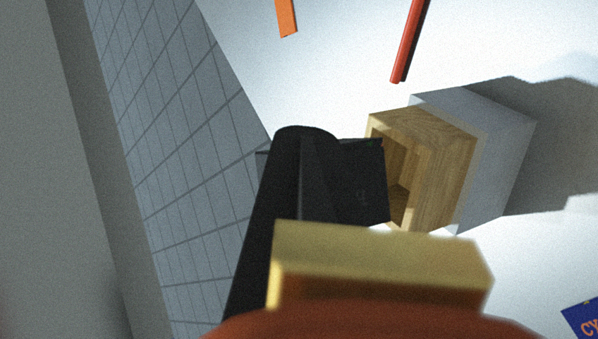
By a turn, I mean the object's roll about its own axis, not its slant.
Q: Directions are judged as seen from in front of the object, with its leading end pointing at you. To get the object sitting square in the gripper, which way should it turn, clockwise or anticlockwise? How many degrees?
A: anticlockwise, 26 degrees
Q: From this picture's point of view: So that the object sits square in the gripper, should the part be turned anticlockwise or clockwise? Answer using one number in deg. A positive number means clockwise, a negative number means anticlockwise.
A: 26
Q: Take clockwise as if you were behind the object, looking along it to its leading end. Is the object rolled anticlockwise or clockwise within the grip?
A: anticlockwise
